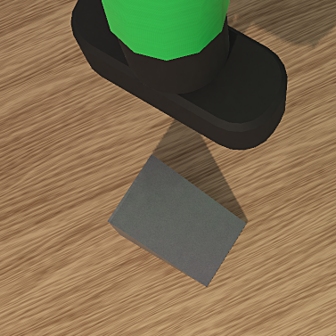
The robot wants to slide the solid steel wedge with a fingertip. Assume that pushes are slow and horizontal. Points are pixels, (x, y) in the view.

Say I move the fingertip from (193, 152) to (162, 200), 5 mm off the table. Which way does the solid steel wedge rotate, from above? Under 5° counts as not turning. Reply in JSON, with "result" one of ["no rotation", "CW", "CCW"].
{"result": "CCW"}
